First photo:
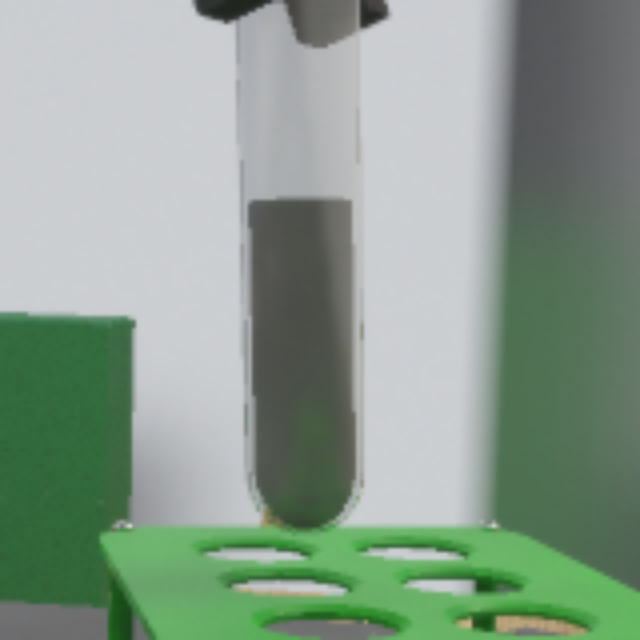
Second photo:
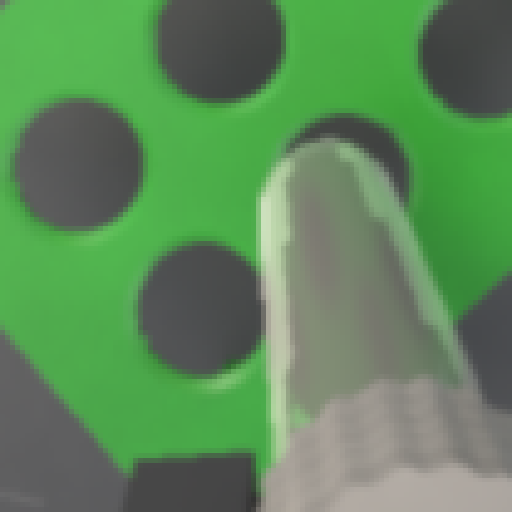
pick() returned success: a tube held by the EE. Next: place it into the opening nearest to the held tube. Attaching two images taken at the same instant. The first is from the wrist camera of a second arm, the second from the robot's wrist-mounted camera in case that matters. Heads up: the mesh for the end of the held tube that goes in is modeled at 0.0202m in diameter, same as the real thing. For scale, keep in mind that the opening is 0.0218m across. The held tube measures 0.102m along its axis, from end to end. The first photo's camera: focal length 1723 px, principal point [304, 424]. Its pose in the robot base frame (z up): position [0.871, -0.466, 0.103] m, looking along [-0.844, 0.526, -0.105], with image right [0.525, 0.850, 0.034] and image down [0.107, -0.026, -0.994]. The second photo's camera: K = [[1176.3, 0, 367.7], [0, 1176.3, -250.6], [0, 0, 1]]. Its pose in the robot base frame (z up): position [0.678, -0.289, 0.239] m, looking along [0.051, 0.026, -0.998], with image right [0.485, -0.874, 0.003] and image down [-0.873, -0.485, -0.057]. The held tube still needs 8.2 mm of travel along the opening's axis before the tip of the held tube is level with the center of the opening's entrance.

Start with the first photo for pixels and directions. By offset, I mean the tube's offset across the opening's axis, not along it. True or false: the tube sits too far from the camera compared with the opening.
True

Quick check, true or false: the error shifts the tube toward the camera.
False

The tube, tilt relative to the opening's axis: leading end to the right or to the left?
Right

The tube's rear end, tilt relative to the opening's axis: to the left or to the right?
Left

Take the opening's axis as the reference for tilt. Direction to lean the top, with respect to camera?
Away from the camera.

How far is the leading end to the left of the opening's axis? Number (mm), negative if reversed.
-3

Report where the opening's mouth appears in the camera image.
[289, 581]

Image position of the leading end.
[306, 531]

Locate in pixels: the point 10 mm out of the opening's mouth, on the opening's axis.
[291, 523]

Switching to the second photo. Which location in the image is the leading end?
[323, 192]

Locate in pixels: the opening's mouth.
[344, 183]

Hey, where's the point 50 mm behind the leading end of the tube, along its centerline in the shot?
[356, 331]

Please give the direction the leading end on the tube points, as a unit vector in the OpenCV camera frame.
[-0.11, 0.06, 0.99]

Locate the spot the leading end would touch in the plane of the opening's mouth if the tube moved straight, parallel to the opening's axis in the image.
[325, 175]

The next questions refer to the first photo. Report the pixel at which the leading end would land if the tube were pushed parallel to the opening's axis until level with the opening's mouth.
[304, 579]
